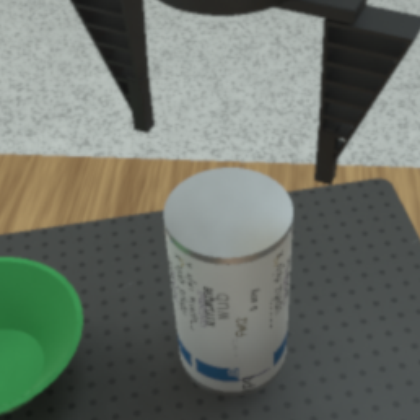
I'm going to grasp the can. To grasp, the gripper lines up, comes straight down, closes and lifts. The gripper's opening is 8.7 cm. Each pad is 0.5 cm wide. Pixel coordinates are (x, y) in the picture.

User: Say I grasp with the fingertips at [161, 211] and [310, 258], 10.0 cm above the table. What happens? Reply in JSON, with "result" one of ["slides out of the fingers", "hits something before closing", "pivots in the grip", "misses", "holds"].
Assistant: {"result": "holds"}
